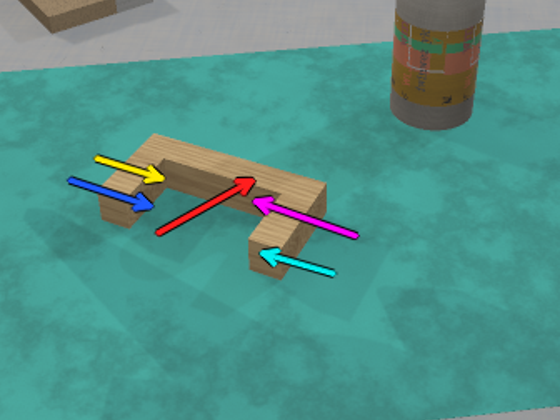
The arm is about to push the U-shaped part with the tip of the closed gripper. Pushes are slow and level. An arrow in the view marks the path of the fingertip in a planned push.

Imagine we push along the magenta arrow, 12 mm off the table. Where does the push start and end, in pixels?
From (355, 235) to (256, 201)

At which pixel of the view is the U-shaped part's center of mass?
(219, 193)

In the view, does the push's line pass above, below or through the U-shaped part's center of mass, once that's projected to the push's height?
Through it

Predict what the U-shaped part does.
It slides along with almost no turn.
